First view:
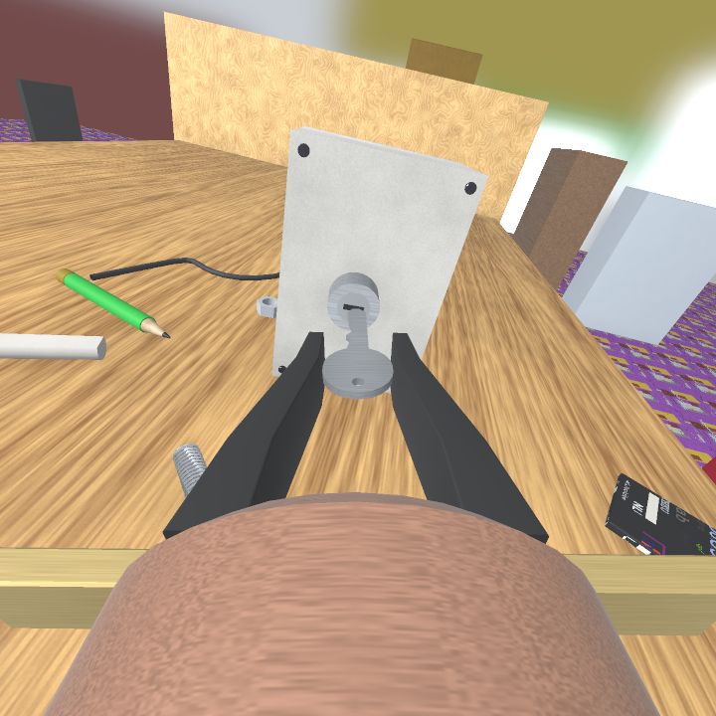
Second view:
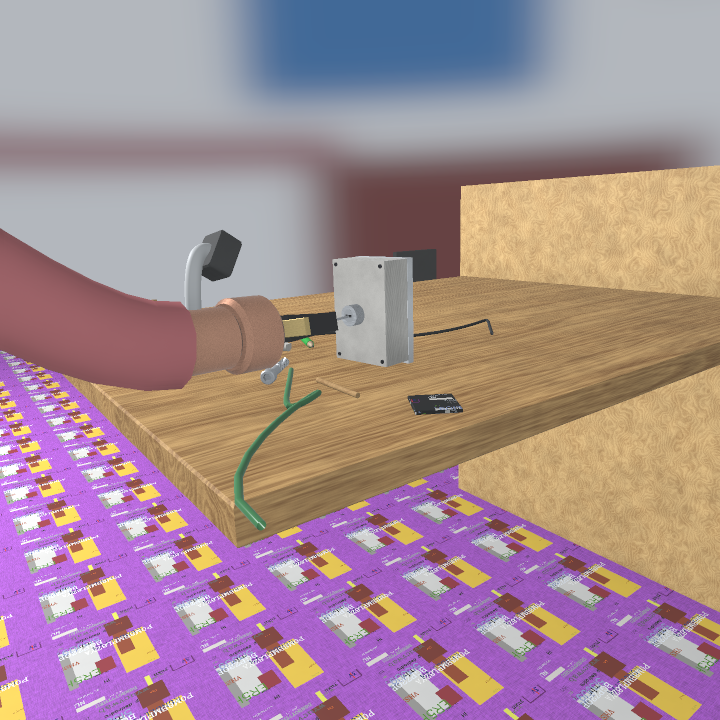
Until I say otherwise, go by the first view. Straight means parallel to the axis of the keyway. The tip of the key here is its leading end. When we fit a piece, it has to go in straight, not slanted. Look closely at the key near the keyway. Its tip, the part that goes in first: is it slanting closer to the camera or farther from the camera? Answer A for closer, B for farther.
A
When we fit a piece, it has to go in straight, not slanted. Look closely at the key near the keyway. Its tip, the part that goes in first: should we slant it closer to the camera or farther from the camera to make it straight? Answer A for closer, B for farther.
B
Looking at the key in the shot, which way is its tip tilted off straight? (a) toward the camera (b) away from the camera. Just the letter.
a
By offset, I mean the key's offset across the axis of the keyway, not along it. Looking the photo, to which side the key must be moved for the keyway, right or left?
Left
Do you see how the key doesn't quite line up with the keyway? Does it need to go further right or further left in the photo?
It needs to go further left.
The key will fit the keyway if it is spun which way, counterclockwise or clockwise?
clockwise
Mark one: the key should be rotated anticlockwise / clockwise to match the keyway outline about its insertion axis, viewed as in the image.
clockwise
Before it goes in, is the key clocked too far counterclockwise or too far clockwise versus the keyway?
counterclockwise
